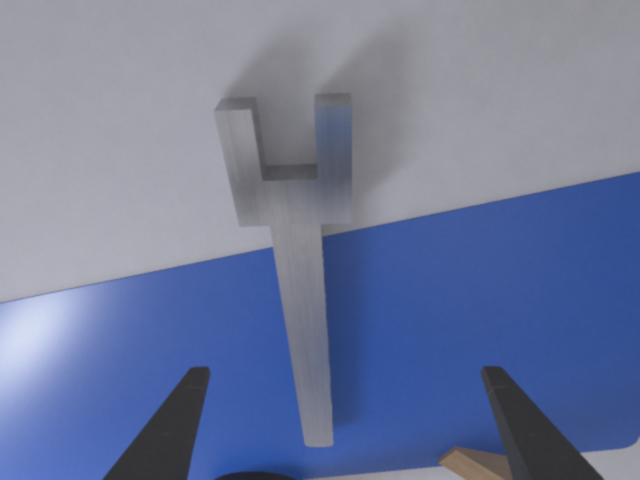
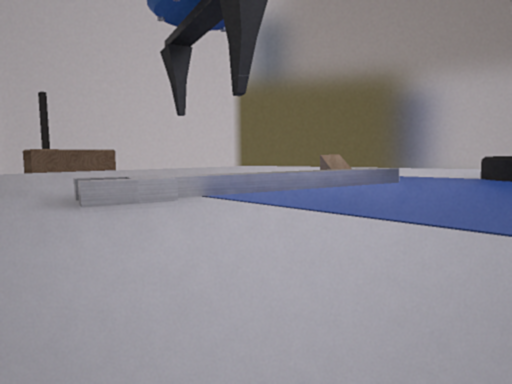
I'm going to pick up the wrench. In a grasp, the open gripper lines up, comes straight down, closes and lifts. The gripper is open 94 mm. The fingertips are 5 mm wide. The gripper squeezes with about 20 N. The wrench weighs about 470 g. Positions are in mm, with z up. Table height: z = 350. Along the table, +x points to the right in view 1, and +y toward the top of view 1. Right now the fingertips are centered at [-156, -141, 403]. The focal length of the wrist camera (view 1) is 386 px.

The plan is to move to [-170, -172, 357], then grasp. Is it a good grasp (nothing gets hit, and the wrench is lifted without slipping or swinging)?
Yes

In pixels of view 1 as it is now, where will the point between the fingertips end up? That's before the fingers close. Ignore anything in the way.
[309, 320]
